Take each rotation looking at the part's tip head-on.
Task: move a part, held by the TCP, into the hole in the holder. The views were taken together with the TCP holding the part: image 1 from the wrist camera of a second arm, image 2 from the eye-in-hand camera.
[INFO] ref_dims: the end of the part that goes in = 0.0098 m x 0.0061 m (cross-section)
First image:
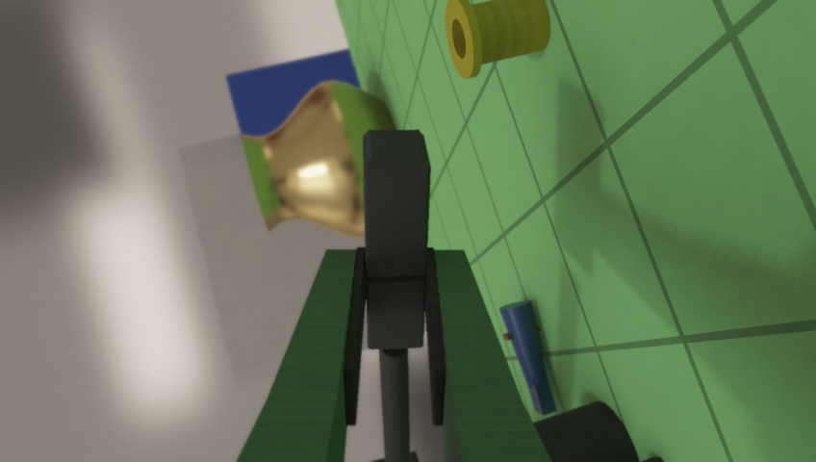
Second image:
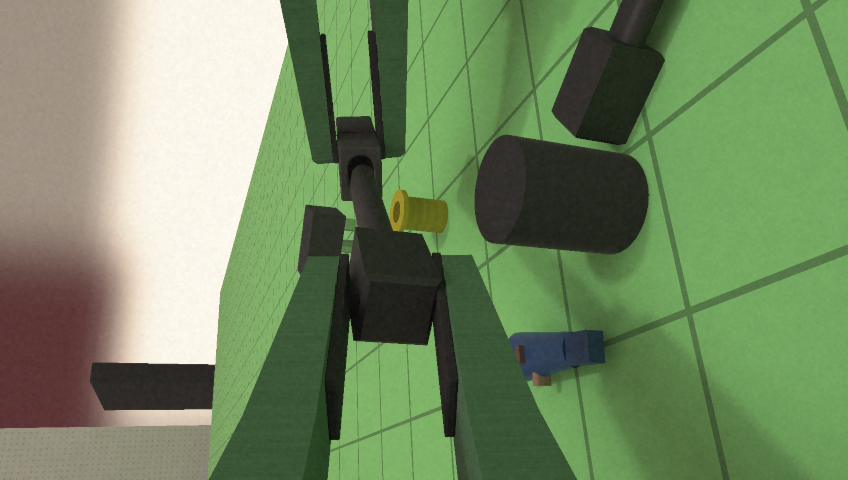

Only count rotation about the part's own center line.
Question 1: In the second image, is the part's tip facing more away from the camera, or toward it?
Away
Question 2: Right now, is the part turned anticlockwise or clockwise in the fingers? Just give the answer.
Anticlockwise
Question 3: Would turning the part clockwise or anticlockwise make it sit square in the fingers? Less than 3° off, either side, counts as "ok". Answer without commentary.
Clockwise
